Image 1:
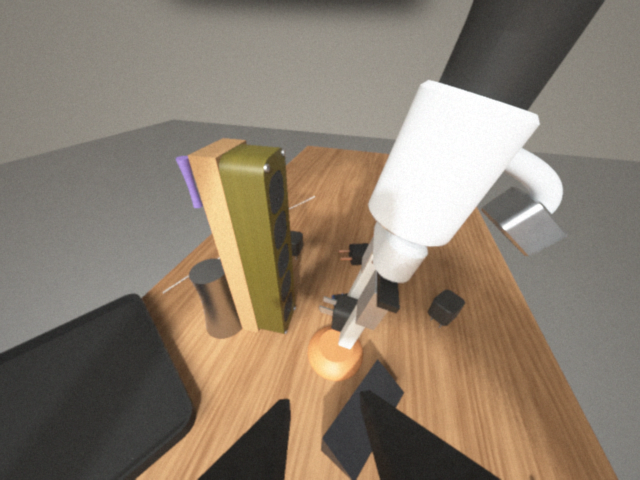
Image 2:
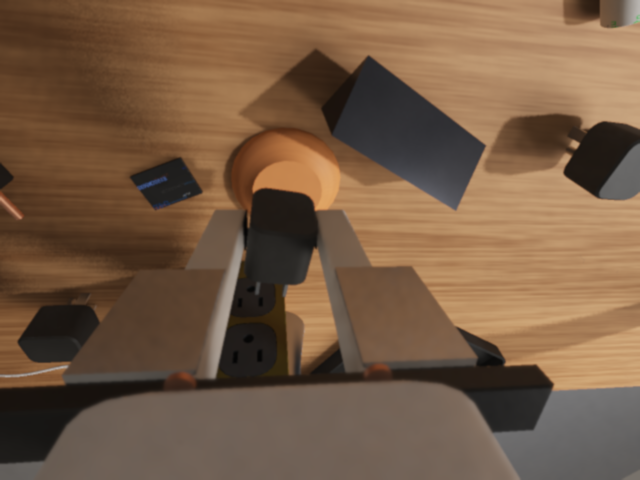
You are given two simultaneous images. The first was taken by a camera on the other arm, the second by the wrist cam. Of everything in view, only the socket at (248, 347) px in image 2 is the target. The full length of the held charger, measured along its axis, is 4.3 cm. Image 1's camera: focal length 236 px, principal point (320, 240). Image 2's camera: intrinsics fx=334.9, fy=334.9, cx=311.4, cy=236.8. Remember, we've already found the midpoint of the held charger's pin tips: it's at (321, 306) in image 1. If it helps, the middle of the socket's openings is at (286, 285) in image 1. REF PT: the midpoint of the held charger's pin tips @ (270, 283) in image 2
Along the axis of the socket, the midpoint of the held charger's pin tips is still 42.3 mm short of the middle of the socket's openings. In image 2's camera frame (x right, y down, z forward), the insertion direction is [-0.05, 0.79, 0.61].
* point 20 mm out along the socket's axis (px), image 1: (303, 289)
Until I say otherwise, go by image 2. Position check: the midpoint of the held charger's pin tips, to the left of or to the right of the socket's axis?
right
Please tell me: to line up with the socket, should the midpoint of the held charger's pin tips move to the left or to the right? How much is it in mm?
13.8 mm left
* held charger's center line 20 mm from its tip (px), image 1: (339, 312)
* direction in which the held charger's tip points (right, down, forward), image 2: [-0.20, 0.78, 0.59]
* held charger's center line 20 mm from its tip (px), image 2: (276, 251)
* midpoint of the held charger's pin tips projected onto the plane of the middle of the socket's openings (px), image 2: (272, 336)
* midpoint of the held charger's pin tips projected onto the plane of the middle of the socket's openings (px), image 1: (282, 298)
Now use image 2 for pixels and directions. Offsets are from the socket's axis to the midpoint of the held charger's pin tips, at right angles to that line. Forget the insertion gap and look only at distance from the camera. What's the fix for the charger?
Move it toward the camera.
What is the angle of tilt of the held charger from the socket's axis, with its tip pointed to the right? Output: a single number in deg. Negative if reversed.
-9
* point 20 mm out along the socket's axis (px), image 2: (245, 324)
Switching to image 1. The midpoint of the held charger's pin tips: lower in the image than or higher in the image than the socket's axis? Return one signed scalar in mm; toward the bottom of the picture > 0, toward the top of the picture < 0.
14.3
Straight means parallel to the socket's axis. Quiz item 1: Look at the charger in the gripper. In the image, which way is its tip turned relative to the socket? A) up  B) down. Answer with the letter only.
A
